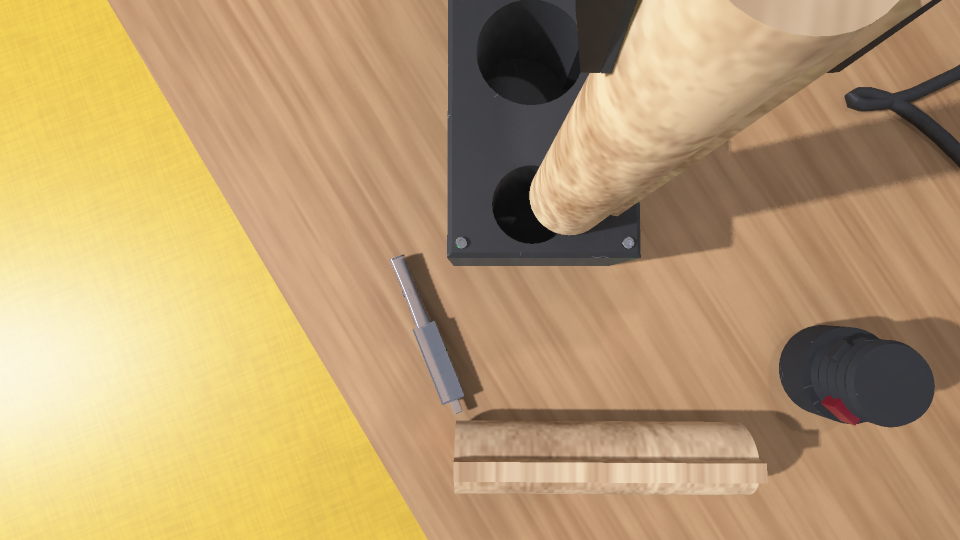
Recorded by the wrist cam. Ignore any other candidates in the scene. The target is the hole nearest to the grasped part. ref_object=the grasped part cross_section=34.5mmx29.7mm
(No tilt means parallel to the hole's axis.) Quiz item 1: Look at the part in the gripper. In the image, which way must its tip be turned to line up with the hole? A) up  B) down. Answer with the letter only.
A
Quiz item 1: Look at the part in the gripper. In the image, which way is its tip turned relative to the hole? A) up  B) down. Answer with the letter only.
B
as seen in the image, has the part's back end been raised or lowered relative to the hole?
it's been raised.
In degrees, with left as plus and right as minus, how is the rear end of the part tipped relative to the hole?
-3°
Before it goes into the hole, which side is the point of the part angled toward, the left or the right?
It's angled toward the left.
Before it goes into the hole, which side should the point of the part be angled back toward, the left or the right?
It should be angled back toward the right.
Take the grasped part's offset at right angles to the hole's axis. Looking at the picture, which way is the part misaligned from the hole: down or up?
Up
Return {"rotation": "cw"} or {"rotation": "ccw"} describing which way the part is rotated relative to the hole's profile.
{"rotation": "cw"}
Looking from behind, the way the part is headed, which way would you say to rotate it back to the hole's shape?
Counterclockwise.
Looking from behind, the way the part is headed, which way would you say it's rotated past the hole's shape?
Clockwise.
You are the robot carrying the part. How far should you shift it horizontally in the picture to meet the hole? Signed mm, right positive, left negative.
-13.7 mm
